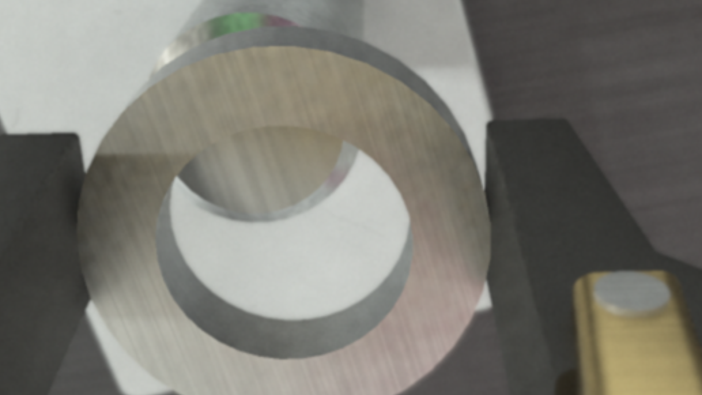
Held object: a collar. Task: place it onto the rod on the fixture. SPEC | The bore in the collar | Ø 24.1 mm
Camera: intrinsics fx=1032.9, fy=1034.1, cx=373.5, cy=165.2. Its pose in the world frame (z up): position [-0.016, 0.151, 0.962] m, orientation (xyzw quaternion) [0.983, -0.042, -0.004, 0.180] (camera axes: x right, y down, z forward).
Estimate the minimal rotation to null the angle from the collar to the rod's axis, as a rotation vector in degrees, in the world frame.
[0, 0, 0]

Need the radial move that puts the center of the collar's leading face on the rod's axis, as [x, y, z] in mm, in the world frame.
[-3.8, 7.2, 0.0]

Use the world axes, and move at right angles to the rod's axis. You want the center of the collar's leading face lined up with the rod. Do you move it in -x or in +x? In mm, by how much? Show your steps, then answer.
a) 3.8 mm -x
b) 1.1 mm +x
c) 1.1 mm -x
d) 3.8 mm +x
Move right ≈ -6.0 mm, along [0.94, -0.33, 0.00]
Move away from the camera ≈ -5.6 mm, along [-0.33, -0.94, 0.00]
x: -6.0 × 0.94 + -5.6 × -0.33 = -3.8 mm
=> a

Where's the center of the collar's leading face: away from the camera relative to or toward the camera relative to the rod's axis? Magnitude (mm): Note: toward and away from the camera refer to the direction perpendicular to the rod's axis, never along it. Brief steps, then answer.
Leading end at (290, 214), rod at (250, 127)
Gap along the axis ≈ 6.6 mm
Pushed straight on, it lands at (294, 189)
Its miss has a component of 49.5 px away from the camera
Scale that way ≈ 8.87 px/mm
Offset = 49.5 / 8.87 = 5.6 mm
=> 5.6 mm away

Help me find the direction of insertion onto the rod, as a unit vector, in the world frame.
[0.00, 0.00, -1.00]

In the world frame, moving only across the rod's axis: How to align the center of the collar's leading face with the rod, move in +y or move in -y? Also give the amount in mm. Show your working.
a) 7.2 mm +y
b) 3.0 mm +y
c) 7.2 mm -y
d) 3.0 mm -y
Move right ≈ -6.0 mm, along [0.94, -0.33, 0.00]
Move away from the camera ≈ -5.6 mm, along [-0.33, -0.94, 0.00]
y: -6.0 × -0.33 + -5.6 × -0.94 = 7.2 mm
=> a

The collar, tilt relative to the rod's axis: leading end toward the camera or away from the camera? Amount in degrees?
0 degrees

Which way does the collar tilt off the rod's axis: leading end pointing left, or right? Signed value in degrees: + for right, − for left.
0

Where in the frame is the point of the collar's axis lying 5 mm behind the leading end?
(286, 234)

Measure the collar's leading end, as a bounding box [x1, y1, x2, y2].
[97, 26, 480, 378]

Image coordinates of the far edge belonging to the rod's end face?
(231, 210)

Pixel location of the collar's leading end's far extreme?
(249, 374)

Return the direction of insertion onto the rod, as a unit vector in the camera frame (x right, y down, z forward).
[-0.01, -0.35, 0.93]

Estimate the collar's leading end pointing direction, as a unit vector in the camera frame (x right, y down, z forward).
[-0.01, -0.35, 0.93]

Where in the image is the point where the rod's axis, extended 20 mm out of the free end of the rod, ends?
(226, 202)

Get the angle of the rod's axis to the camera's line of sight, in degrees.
20

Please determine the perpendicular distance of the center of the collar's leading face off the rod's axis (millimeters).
8.2
